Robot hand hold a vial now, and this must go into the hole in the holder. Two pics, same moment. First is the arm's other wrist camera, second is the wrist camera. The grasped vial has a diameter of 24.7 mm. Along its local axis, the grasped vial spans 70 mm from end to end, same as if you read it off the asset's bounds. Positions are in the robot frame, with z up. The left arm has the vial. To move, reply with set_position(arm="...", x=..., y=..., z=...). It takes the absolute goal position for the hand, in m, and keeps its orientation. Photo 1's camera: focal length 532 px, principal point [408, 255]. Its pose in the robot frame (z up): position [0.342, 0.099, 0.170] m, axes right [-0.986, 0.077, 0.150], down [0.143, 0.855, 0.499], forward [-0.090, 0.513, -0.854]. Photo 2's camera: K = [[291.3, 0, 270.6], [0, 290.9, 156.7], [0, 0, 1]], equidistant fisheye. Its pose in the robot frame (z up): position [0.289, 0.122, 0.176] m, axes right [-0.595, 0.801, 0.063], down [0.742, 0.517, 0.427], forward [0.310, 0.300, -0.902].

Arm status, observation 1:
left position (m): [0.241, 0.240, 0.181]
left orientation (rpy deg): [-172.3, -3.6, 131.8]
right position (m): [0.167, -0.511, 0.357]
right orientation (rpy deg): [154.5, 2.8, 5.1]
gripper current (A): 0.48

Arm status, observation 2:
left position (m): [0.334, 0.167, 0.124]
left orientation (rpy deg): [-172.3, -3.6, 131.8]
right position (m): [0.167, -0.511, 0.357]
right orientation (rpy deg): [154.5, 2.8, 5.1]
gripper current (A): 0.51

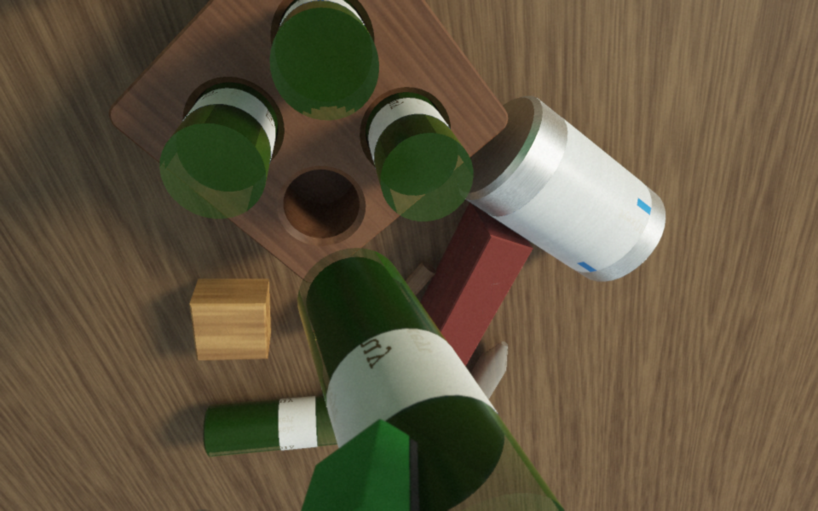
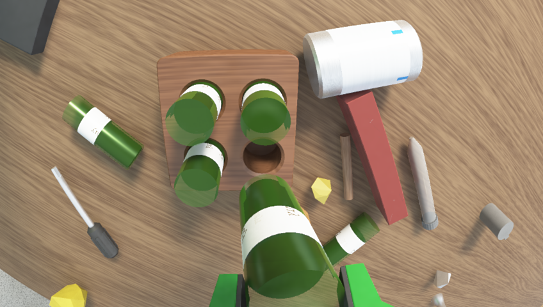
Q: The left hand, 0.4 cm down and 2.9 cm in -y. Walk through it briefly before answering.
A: Now at [0.334, 0.167, 0.124]
Move by [0.000, -0.029, -0.004]
x: 0.334 + 0.000 = 0.334
y: 0.167 - 0.029 = 0.138
z: 0.124 - 0.004 = 0.120
Answer: set_position(arm="left", x=0.334, y=0.138, z=0.120)
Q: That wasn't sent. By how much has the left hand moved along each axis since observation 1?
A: [0.093, -0.073, -0.057]
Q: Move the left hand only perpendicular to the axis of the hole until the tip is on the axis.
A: set_position(arm="left", x=0.341, y=0.173, z=0.124)
